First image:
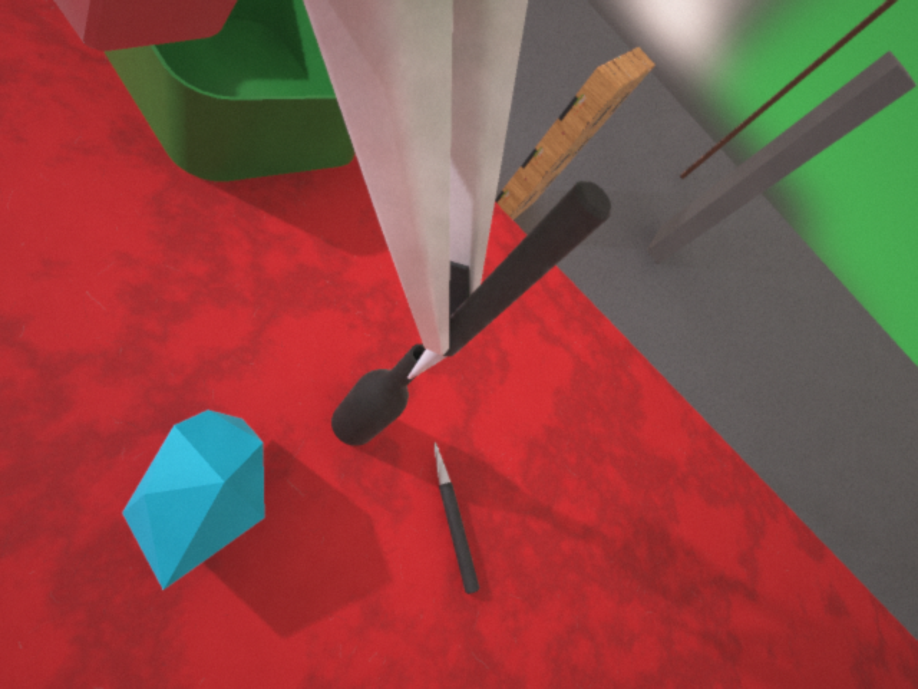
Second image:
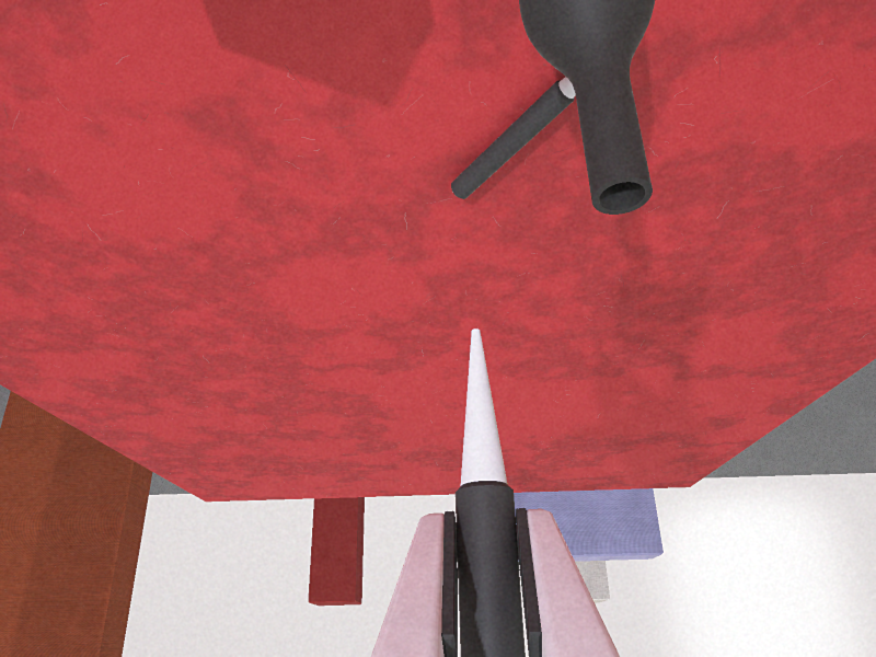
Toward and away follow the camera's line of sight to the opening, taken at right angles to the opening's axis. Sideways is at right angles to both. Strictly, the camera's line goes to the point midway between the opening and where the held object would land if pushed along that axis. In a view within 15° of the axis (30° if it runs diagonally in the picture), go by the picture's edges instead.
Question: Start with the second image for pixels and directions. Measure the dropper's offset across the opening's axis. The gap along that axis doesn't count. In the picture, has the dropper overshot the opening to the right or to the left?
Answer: It has overshot to the left.
